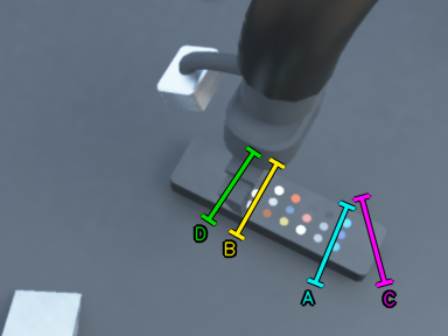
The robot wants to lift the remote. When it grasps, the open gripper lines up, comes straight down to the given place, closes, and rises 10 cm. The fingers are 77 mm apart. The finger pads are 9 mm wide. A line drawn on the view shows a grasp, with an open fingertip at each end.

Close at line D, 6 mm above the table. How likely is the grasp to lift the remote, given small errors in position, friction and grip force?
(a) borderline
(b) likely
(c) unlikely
b
